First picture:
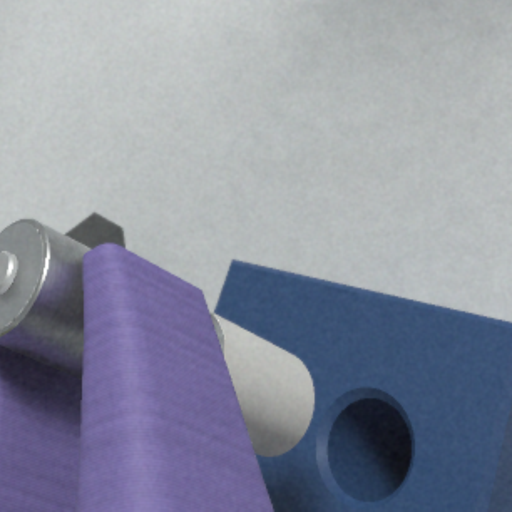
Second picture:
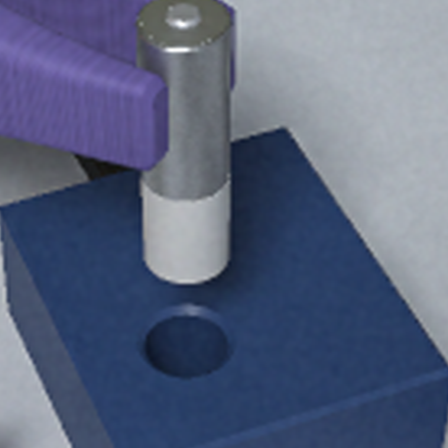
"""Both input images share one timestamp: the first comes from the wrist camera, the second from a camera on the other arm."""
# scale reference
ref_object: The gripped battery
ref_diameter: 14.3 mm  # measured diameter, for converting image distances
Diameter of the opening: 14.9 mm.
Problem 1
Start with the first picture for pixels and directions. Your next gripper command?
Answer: It's lined up and straight, so push it straight in.
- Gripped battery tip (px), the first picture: x=274, y=403
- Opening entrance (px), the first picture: x=363, y=446
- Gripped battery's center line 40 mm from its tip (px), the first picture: x=68, y=305
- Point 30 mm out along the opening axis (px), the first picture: x=237, y=384
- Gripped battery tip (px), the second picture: x=186, y=254
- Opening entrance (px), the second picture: x=186, y=340
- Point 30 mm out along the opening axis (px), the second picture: x=186, y=220
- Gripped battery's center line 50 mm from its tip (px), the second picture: x=183, y=19
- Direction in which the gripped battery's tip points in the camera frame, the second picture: [0.05, 0.70, 0.71]
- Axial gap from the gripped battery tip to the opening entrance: 21.8 mm
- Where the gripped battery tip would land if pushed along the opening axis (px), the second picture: x=186, y=340
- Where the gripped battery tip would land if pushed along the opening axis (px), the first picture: x=362, y=446
